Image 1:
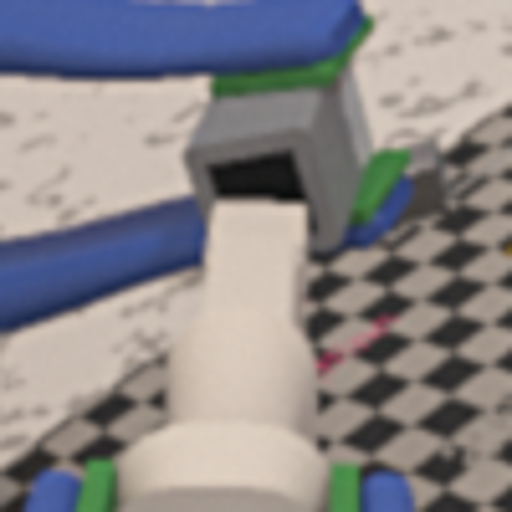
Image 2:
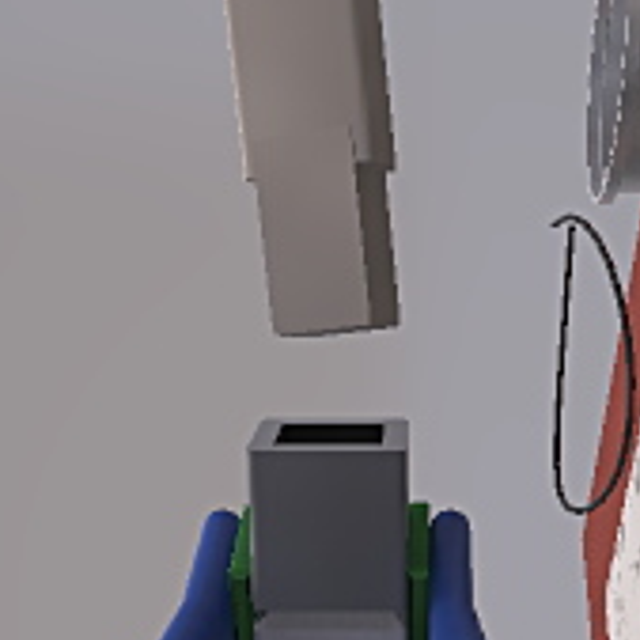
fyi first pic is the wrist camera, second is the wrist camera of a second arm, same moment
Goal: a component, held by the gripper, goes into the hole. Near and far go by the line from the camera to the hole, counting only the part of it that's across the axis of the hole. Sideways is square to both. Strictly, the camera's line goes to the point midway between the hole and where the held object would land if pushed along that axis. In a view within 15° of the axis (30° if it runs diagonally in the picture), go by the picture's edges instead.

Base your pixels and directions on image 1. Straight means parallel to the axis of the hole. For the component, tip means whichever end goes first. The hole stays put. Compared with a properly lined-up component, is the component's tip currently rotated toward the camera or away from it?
The tip is rotated 11° away from the camera.
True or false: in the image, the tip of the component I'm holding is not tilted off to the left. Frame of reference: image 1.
False
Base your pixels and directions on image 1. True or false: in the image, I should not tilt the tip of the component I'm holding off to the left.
True
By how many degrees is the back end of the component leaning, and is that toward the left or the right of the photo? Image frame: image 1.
5°, toward the right.
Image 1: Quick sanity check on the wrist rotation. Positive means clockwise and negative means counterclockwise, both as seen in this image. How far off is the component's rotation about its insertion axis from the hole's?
15°
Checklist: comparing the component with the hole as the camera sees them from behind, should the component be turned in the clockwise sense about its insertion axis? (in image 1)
No
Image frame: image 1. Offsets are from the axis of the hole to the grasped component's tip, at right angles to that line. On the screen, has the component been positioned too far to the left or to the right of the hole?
It has been positioned too far to the right.
